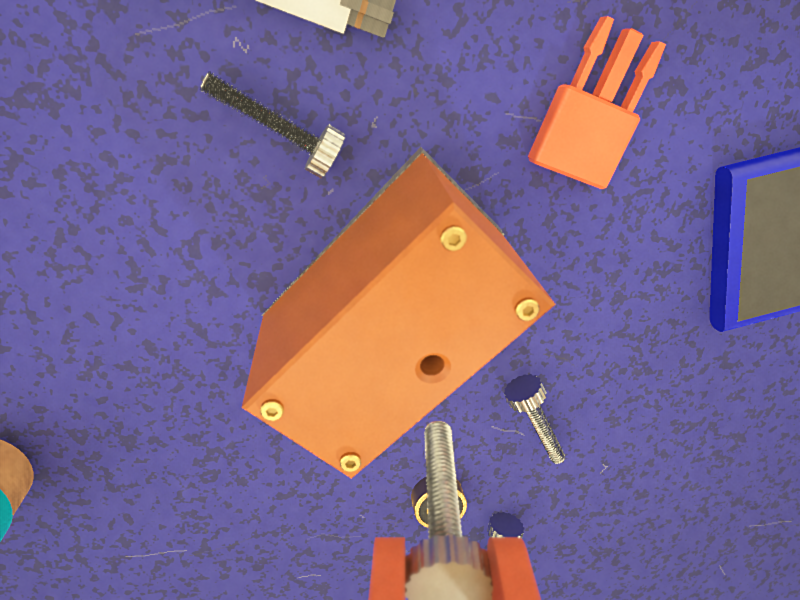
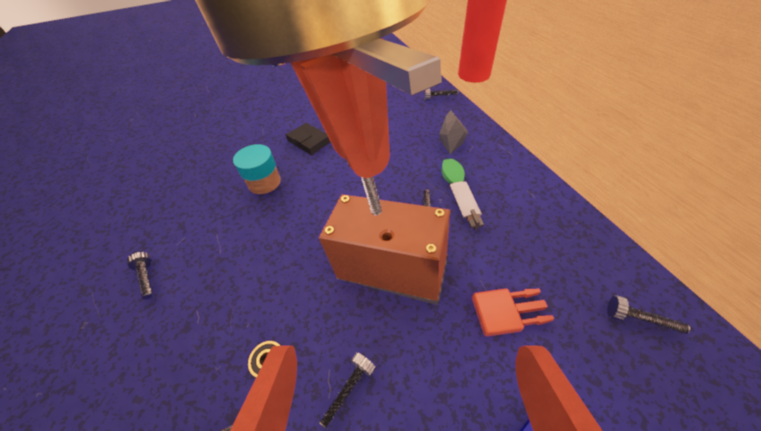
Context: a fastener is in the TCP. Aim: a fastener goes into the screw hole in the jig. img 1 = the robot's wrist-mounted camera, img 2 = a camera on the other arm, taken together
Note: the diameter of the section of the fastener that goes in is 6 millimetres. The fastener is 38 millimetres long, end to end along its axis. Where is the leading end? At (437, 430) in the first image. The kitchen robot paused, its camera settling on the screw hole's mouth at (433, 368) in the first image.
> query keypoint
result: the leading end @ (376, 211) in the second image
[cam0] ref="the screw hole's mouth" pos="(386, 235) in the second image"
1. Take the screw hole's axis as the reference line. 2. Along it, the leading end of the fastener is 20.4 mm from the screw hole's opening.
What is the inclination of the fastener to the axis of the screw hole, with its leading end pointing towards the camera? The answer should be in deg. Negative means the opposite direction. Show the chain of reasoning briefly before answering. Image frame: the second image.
If it were straight, the fastener would be seen about 42° from end-on
It's seen about 48° from end-on
Its rear end leans 48 - 42 = 6° farther from the camera, so its leading end points closer to the camera
Answer: 6

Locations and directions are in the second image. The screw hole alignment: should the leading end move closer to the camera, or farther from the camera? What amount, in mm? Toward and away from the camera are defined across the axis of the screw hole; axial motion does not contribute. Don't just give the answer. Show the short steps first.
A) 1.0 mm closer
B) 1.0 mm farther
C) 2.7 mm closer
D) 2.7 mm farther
The second image: leading end at (376, 211), screw hole at (386, 235)
The first image: leading end at (437, 430), screw hole at (433, 368)
Let g be the gap along the axis, d the offset away from the second image's camera, and s the offset to the right in the second image
s ≈ -3.1 mm
In the second image it looks 13.3 mm out along the axis: 0.61 g + 0.79 d + 0.01 s = 13.3
In the first image it looks 13.3 mm out along the axis: 0.57 g - 0.46 d - 0.67 s = 13.3
Solving: g = 20.5 mm, d = 1.0 mm
Answer: A

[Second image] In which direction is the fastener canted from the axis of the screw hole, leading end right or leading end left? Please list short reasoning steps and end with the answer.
Leading end at (376, 211)
20 mm back along its center line: (368, 182)
If it were straight, that would be at (371, 185)
The difference has a component of 2.2 px left
At about 2.02 px/mm, that's 2.2 / 2.02 = 1.1 mm
Its rear end leans asin(1.1 / 20) = 3° that way, so its leading end points right
Answer: Right

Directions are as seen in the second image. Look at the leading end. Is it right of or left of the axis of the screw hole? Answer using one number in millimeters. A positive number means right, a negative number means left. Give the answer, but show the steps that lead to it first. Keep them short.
Leading end at (376, 211), screw hole at (386, 235)
Gap along the axis ≈ 20.4 mm
Pushed straight in, it lands at (381, 234)
Its miss has a component of 5.3 px left
Scale that way ≈ 1.7 px/mm
Offset = 5.3 / 1.7 = 3.1 mm
Answer: -3.1
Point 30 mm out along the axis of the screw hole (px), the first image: (456, 450)
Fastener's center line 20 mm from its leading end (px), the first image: (442, 501)
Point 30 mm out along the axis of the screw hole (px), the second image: (380, 200)
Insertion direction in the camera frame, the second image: [0.12, 0.65, 0.75]
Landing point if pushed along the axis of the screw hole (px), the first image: (424, 377)
